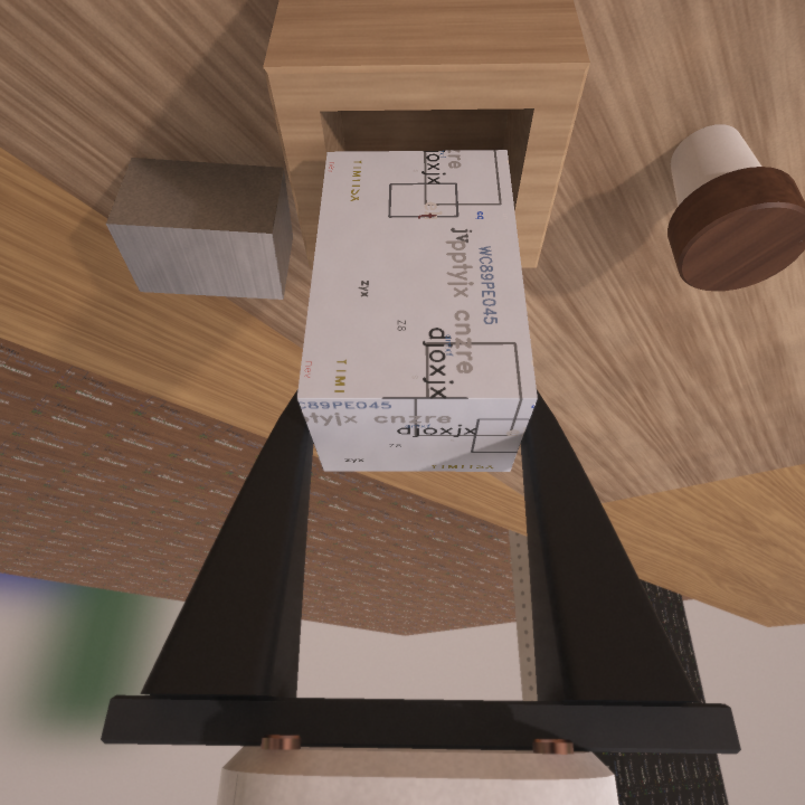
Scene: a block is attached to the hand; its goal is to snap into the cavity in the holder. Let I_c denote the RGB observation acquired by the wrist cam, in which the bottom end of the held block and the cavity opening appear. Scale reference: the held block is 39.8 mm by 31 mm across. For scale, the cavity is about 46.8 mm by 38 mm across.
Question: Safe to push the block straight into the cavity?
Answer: Yes. It's lined up and straight, so push it straight in.

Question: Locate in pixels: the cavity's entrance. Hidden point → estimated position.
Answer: (425, 182)

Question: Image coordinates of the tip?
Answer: (416, 206)

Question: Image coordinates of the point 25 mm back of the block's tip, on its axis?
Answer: (416, 284)

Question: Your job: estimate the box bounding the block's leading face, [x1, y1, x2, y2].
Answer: [327, 149, 507, 252]

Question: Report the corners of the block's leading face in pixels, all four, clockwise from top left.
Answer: (327, 151), (507, 149), (490, 251), (343, 252)

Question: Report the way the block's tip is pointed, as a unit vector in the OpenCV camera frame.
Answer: [0.01, -0.87, 0.50]

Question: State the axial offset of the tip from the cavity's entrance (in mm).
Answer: 6.0

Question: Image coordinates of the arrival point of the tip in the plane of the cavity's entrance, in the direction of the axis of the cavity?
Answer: (416, 189)

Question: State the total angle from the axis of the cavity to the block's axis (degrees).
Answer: 0
